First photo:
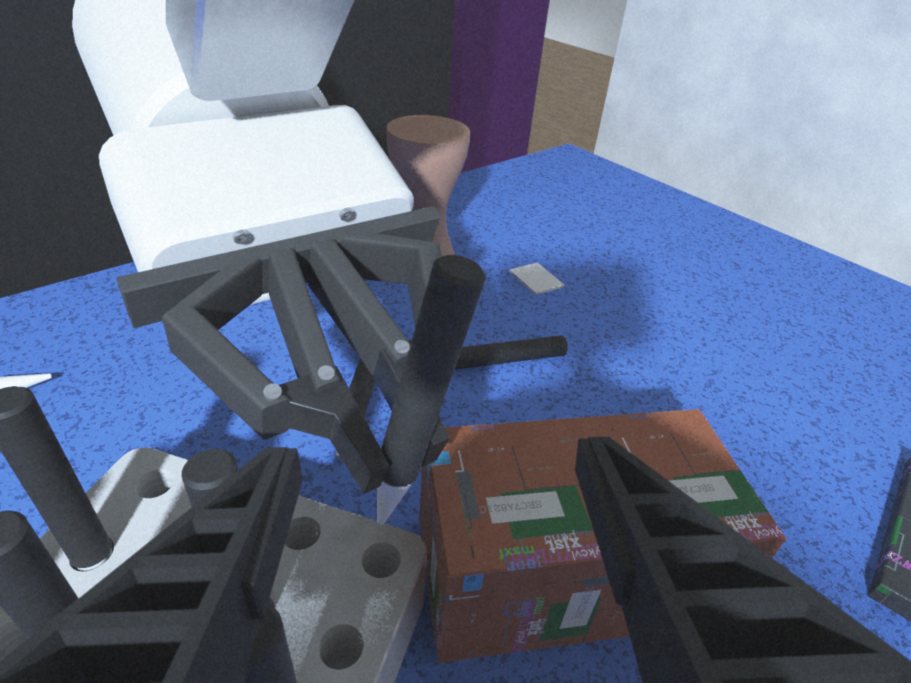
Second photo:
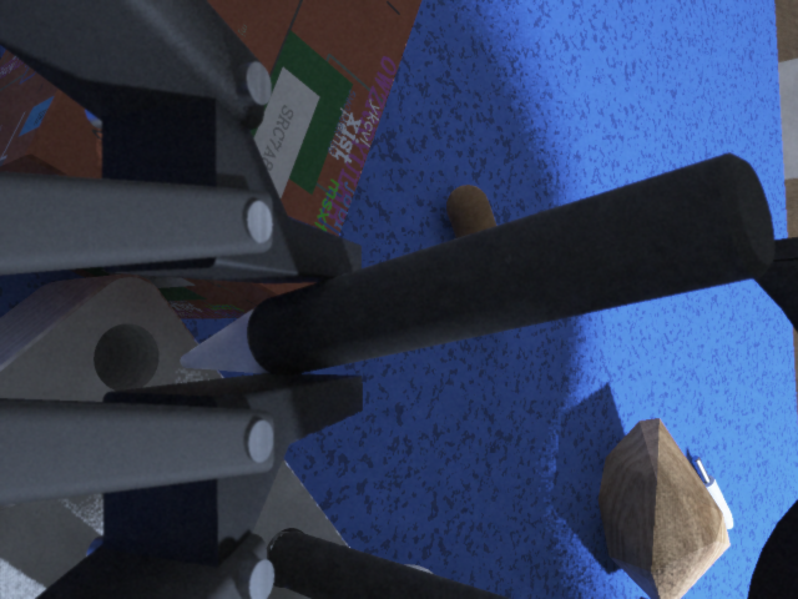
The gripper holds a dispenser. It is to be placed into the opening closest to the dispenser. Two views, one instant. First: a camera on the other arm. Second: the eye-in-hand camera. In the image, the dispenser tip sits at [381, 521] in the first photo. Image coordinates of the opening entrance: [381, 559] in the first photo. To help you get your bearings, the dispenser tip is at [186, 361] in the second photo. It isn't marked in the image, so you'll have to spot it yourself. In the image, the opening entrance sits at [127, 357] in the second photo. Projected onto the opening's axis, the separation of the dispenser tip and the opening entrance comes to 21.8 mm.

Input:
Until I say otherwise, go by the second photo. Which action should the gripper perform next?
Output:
Tilt the dispenser's tail end 11 degrees toward the bottom of the picture and 4 degrees nearer to the camera, pivoting on its tip. Then slide it straight in.
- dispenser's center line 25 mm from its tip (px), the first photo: [397, 469]
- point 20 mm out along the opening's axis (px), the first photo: [380, 524]
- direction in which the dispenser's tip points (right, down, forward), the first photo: [-0.26, 0.77, 0.58]
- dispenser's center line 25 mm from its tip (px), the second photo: [280, 336]
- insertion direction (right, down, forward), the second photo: [-0.69, 0.01, 0.72]
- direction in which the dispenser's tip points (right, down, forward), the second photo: [-0.74, 0.19, 0.65]
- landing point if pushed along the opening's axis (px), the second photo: [128, 357]
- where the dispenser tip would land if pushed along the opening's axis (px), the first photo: [381, 560]
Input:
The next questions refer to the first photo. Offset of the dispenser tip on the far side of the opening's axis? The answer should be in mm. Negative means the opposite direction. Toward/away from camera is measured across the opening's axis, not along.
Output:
0
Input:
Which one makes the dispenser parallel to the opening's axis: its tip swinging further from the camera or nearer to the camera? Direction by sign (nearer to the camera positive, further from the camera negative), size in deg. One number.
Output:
0
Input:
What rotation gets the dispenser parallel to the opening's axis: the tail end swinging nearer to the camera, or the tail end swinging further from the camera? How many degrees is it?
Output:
0 degrees
